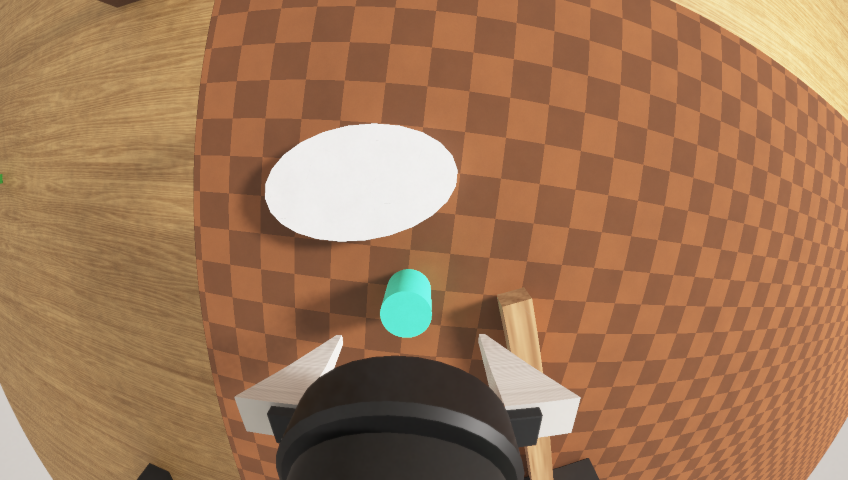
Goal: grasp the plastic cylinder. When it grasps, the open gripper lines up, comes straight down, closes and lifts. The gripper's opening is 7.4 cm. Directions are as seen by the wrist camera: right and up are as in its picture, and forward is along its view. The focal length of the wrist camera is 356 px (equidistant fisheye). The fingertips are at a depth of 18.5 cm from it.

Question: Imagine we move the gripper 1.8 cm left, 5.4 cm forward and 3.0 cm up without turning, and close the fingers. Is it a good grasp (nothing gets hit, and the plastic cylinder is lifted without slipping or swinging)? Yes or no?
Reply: No

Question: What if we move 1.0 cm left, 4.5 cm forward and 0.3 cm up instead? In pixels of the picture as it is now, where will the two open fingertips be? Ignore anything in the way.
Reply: (343, 316) and (453, 315)

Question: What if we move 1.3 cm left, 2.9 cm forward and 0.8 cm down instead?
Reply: (332, 338) and (449, 338)
